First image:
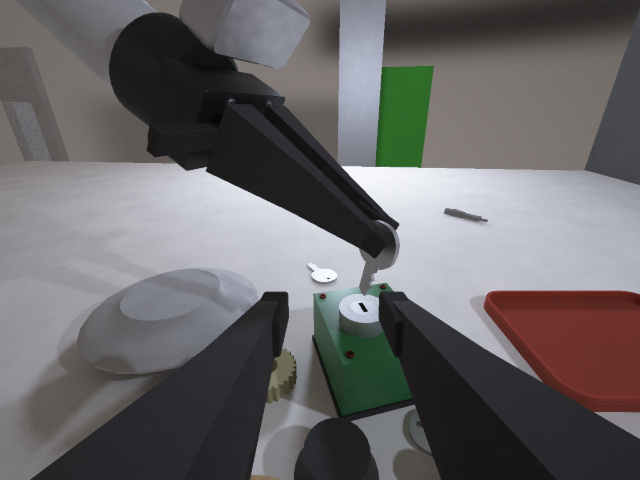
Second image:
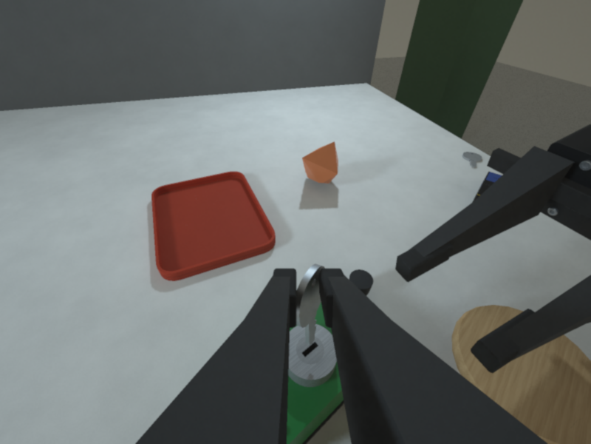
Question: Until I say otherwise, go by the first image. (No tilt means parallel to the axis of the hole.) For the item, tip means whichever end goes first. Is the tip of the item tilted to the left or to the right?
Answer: The tip is tilted to the left.
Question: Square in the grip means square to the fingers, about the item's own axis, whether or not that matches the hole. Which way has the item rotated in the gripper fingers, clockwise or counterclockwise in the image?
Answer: Clockwise
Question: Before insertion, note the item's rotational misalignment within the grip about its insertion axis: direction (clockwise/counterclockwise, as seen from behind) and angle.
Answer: Clockwise, 29°
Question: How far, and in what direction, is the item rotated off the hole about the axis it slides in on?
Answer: 22 degrees counterclockwise
